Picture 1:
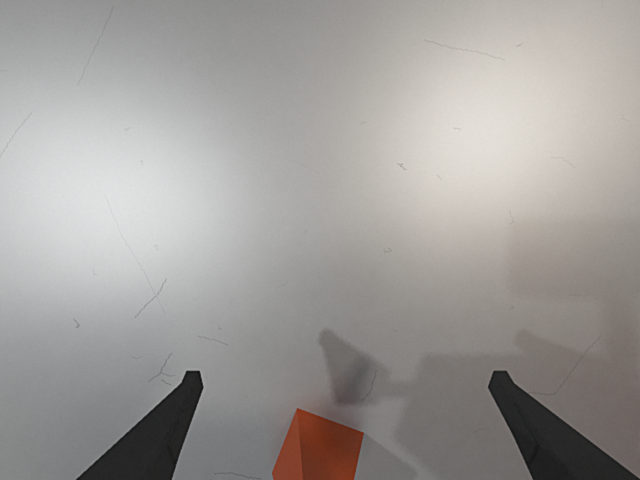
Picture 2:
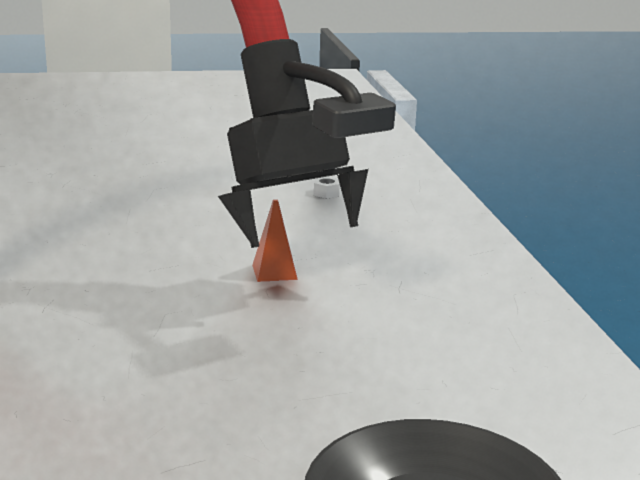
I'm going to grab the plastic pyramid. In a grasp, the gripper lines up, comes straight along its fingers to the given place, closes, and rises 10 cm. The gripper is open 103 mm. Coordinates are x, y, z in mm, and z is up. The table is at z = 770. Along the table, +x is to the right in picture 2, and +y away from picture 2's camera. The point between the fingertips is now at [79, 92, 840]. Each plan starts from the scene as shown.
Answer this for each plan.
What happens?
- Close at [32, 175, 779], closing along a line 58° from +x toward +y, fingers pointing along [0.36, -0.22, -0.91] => It slips out as the fingers close.
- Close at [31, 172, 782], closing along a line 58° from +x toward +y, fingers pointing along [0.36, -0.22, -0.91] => It slips out as the fingers close.
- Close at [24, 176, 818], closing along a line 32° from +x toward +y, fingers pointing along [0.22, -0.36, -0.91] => The fingers miss it, and close on air.
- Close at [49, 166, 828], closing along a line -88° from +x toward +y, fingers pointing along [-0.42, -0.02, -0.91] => It's held firmly, and lifts cleanly.
